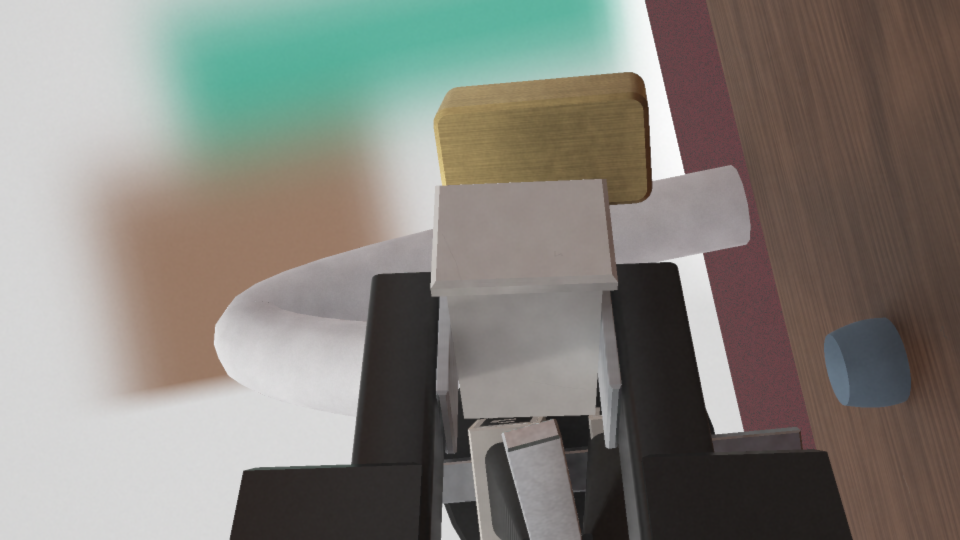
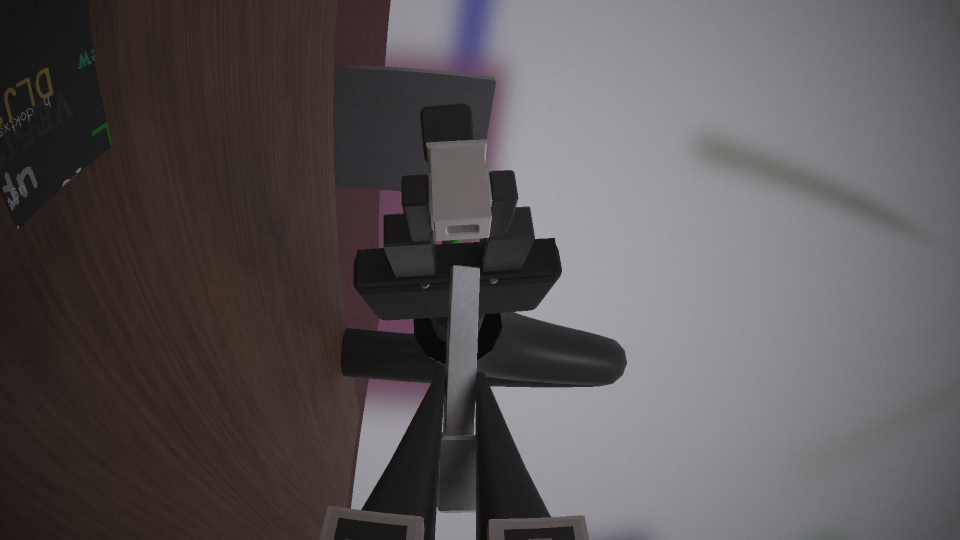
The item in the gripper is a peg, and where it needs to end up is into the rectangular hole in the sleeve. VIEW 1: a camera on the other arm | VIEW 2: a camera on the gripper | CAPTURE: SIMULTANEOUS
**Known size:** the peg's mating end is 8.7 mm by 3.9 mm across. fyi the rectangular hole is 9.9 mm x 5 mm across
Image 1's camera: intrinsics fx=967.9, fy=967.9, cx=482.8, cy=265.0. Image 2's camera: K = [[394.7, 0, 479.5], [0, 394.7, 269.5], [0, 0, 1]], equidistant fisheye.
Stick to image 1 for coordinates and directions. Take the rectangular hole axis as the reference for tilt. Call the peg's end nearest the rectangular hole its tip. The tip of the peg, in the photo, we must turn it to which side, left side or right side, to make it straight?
right
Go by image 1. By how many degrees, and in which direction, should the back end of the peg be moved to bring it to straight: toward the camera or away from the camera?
7°, away from the camera
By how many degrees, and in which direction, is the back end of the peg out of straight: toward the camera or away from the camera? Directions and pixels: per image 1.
7°, toward the camera
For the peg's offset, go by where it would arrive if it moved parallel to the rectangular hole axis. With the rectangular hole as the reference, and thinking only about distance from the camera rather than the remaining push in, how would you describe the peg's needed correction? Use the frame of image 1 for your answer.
Further from the camera
